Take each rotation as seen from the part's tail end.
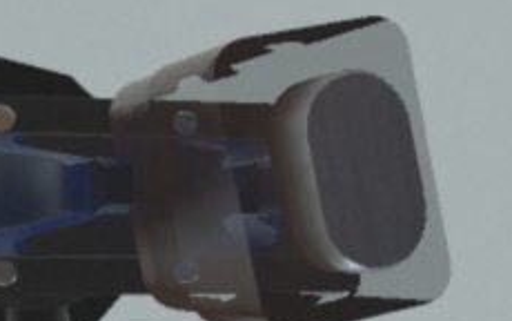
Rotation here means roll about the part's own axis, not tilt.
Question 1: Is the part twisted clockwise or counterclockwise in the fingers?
Clockwise
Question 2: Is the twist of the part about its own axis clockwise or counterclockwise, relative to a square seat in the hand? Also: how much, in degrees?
11.8° clockwise
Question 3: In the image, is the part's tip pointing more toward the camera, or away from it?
Toward
